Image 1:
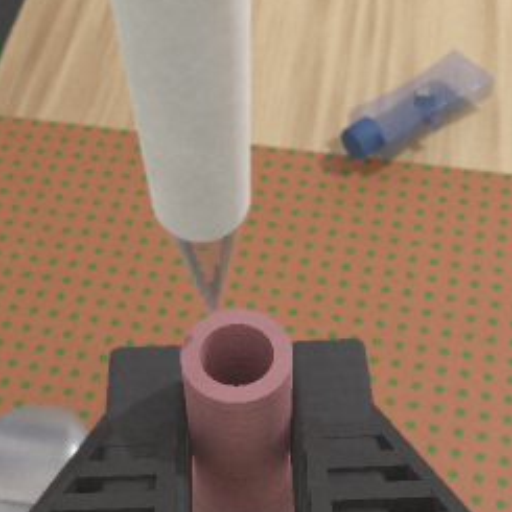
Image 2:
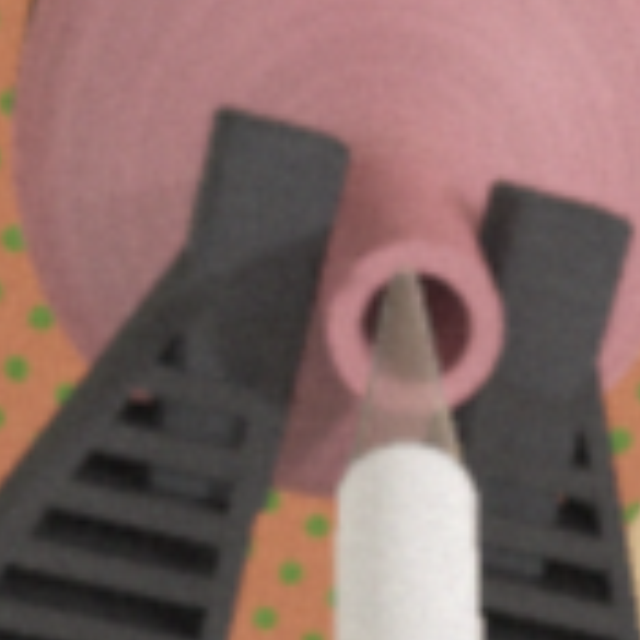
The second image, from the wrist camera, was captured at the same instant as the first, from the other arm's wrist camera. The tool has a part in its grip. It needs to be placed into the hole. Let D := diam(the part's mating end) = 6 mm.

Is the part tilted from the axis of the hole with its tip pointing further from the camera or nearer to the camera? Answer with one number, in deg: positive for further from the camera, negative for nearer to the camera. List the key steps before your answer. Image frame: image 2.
Tip at [402, 272]
30 mm back along its center line: [406, 603]
If it were straight, that would be at [456, 442]
The difference has a component of 146.2 px further from the camera
At about 20.29 px/mm, that's 146.2 / 20.29 = 7.2 mm
Its back end leans asin(7.2 / 30) = 14° that way, so its tip points nearer to the camera
Answer: -14

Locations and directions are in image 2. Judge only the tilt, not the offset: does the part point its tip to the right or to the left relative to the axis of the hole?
right

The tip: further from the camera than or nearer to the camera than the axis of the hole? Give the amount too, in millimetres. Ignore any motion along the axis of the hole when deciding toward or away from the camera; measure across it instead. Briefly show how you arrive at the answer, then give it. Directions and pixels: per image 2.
Image 2: tip at [402, 272], hole at [415, 329]
Image 1: tip at [212, 304], hole at [236, 354]
Let g be the gap along the axis, d the offset away from image 2's camera, and s the offset to the right in image 2
s ≈ 0.3 mm
In image 2 it looks -3.1 mm out along the axis: 0.28 g + 0.96 d = -3.1
In image 1 it looks 4.5 mm out along the axis: 0.56 g - 0.7 d + 0.45 s = 4.5
Solving: g = 2.8 mm, d = -4.0 mm
Answer: 4.0 mm nearer
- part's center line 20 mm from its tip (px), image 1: [202, 207]
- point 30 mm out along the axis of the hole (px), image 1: [224, 97]
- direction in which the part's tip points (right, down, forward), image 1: [0.01, 0.32, 0.95]
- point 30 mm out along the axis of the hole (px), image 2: [470, 504]
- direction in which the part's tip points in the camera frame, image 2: [0.00, -0.72, 0.69]
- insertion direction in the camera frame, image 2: [-0.08, -0.50, 0.86]
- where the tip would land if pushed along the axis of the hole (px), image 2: [398, 260]
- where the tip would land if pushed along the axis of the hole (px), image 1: [213, 322]
